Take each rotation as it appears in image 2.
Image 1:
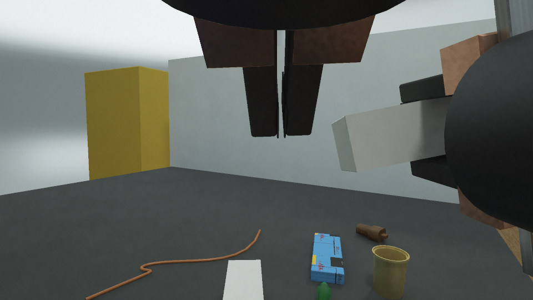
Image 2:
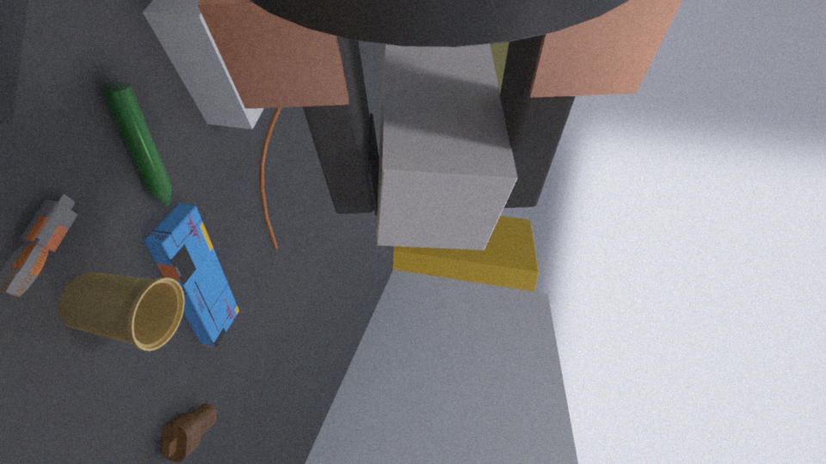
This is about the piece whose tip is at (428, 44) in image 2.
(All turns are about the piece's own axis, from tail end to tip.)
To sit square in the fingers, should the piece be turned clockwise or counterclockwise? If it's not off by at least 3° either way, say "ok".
Counterclockwise
